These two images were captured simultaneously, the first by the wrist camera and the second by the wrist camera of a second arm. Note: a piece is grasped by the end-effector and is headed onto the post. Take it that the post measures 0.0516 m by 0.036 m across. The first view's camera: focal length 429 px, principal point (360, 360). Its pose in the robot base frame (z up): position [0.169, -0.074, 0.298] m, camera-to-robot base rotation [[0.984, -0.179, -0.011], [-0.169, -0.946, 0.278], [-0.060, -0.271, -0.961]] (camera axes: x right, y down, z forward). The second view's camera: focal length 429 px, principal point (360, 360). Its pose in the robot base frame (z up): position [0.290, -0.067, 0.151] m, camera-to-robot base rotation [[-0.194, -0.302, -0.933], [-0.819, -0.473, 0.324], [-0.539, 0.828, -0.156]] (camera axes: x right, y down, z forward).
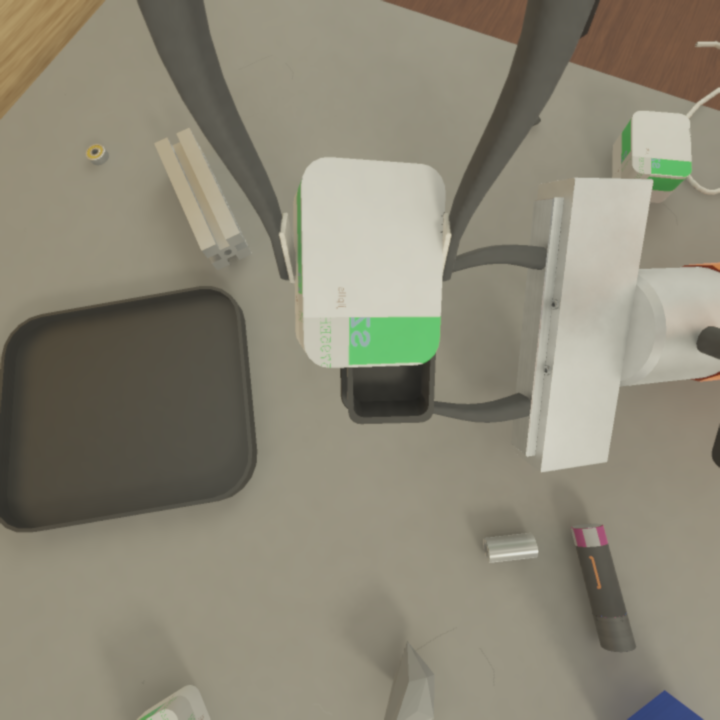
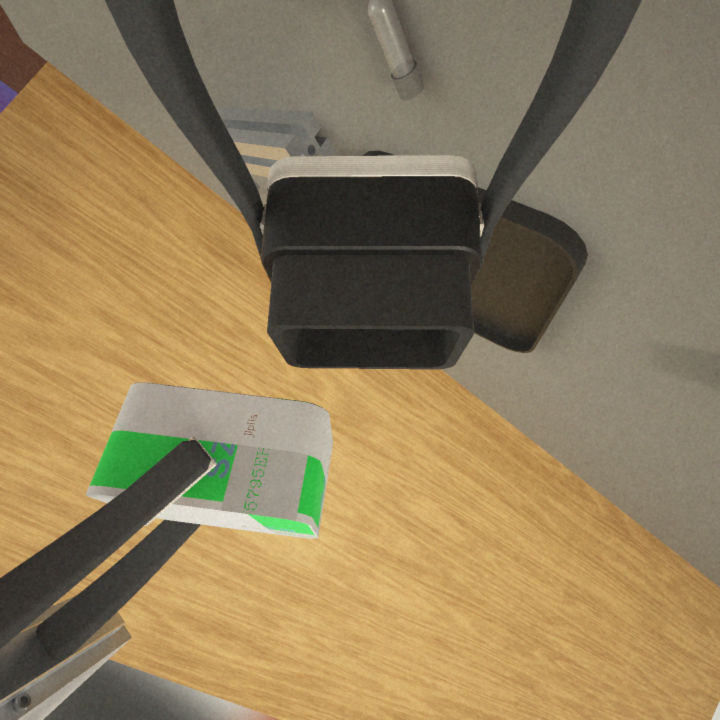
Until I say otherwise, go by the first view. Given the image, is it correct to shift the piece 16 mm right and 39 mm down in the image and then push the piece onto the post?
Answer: Not yet. Swing the piece's tail end 11° left and 6° down in the image, pivoting on its leading end. Then make that move, and push it straight on.

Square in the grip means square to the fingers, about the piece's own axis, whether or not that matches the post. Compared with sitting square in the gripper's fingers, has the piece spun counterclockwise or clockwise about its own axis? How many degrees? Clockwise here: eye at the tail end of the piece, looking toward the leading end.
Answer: 0°
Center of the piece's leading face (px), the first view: (353, 270)
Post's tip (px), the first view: (391, 365)
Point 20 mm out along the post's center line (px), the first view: (397, 380)
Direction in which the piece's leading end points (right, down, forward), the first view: [-0.22, -0.17, 0.96]
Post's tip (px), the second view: (370, 350)
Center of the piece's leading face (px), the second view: (240, 418)
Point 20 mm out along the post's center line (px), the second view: (369, 422)
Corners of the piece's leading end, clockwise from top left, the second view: (120, 378), (328, 403), (334, 448), (175, 428)
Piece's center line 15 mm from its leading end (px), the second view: (227, 467)
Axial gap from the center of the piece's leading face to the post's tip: 17 mm
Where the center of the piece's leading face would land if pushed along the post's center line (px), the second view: (246, 365)
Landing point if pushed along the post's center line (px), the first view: (352, 267)
